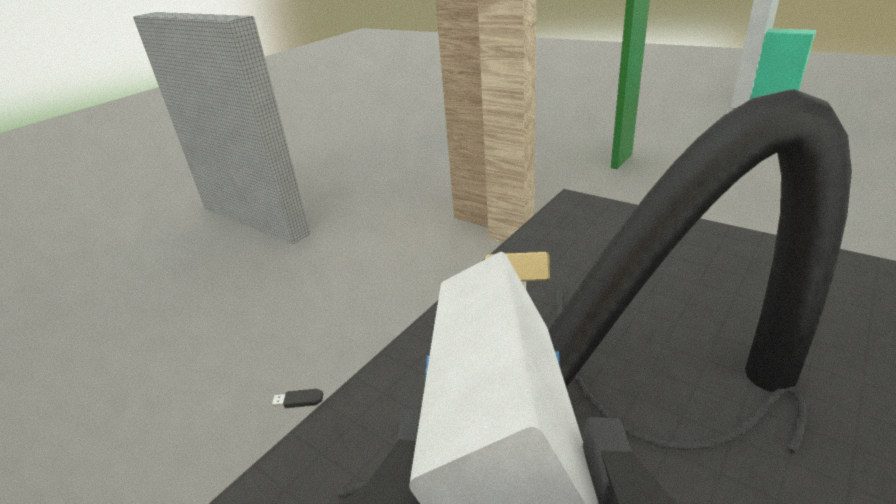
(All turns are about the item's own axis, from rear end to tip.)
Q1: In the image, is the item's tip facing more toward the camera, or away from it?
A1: Away

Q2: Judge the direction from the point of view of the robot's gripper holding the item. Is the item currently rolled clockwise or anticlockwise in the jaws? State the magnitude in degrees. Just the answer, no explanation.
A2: Anticlockwise, 31°

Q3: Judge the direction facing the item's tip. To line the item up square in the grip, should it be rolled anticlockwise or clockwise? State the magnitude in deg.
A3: Anticlockwise, 31°

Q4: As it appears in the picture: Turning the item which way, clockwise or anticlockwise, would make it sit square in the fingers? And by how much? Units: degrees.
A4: Clockwise, 31°

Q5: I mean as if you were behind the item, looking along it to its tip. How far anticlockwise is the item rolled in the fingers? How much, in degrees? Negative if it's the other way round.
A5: 31
